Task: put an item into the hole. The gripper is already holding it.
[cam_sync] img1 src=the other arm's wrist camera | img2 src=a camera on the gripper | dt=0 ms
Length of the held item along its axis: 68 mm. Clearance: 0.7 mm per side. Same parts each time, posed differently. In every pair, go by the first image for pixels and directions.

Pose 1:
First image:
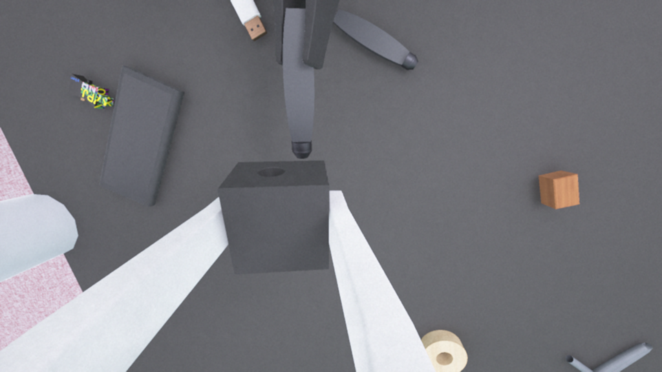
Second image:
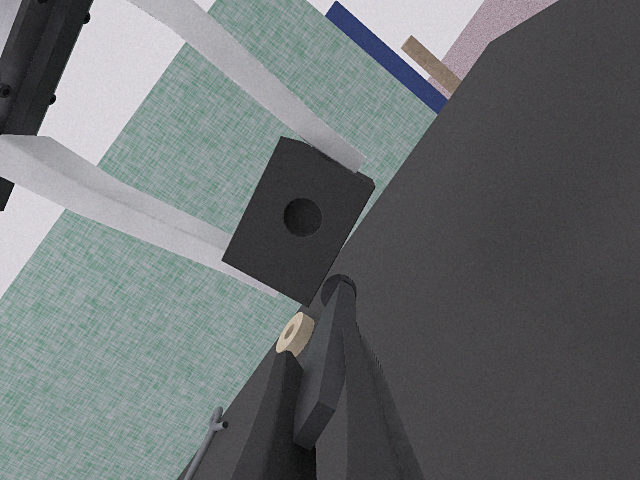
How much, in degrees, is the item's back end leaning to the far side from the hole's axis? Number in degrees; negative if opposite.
0
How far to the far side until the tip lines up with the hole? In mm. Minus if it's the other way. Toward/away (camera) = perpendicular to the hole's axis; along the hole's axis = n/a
-19.6
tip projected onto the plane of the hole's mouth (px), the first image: (302, 157)
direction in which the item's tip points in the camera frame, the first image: [-0.01, 0.91, 0.41]
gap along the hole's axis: 0.2 mm

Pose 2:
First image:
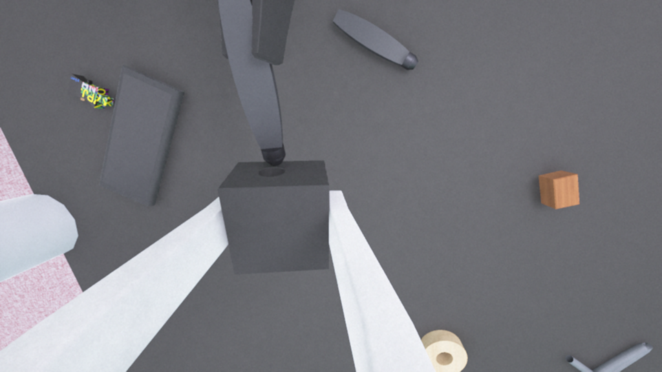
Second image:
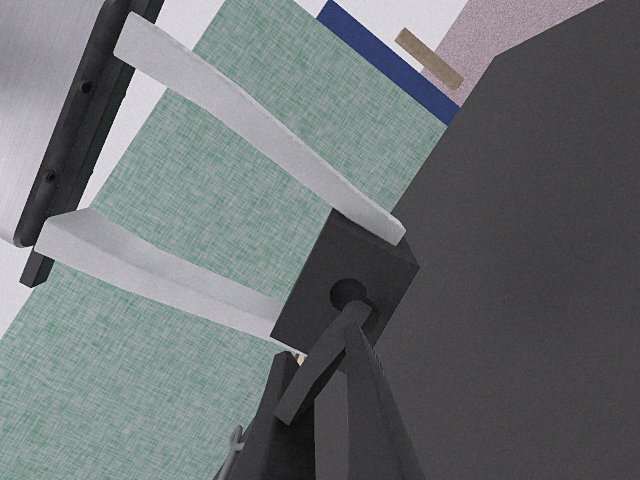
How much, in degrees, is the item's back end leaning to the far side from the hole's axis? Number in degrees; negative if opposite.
-13
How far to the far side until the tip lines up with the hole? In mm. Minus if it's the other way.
-5.8
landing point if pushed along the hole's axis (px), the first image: (276, 167)
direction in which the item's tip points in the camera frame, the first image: [0.07, 0.77, 0.63]
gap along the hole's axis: 2.5 mm

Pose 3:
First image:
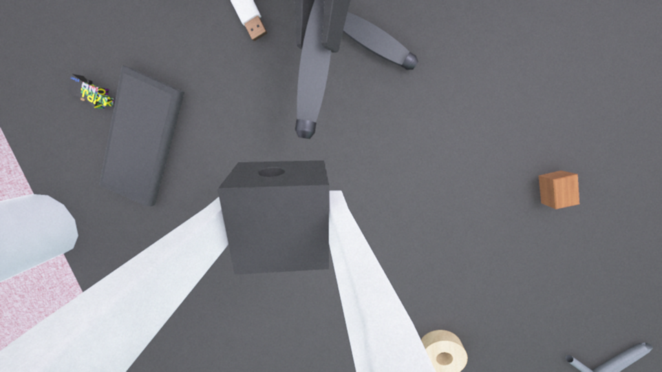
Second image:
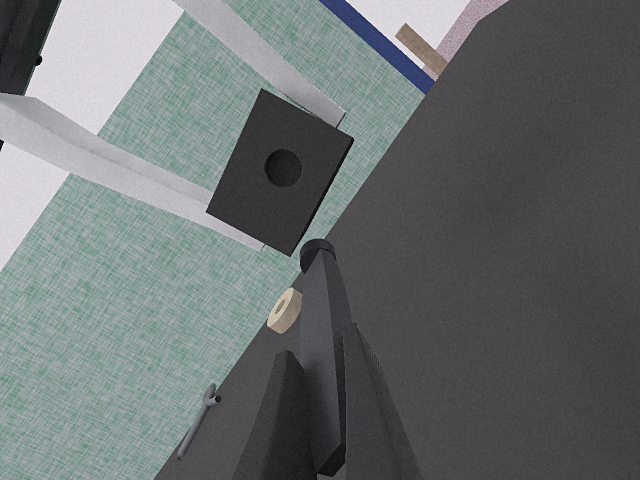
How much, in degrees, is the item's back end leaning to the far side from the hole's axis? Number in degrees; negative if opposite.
14
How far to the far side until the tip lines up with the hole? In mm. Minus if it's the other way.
-20.2
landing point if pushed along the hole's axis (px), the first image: (304, 156)
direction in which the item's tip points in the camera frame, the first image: [-0.16, 0.98, 0.14]
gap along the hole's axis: 10.5 mm

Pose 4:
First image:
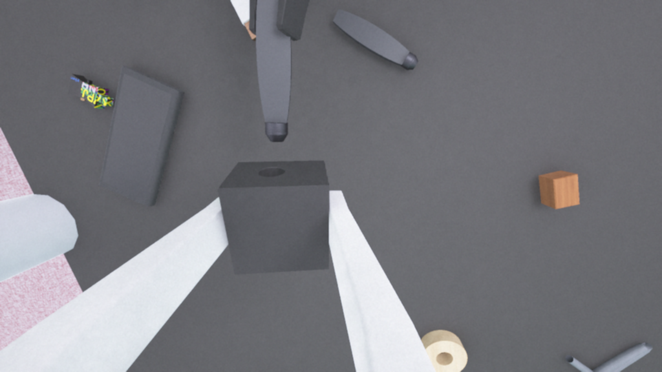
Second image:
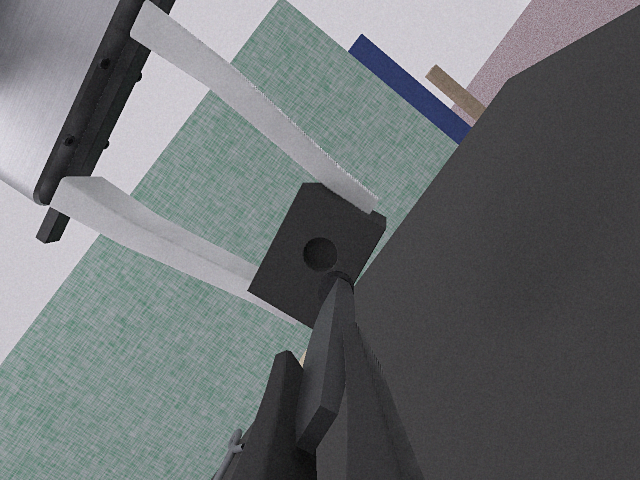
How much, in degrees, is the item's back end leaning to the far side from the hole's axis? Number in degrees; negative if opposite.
6
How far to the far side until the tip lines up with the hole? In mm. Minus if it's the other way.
-9.4
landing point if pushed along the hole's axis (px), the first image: (278, 164)
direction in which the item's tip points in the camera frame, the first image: [-0.04, 0.95, 0.31]
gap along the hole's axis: 12.0 mm
